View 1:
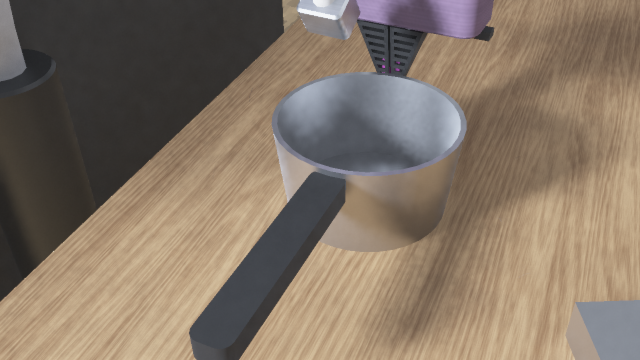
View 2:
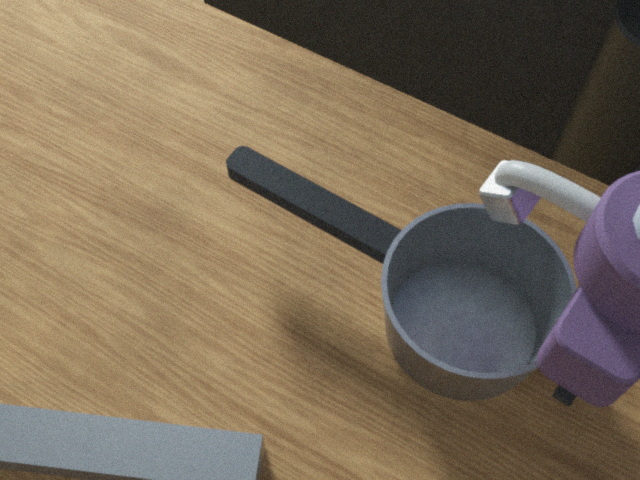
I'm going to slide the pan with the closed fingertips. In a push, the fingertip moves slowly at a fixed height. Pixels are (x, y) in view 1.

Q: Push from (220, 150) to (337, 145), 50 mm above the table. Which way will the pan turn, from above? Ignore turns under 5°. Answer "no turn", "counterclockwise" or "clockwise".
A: no turn
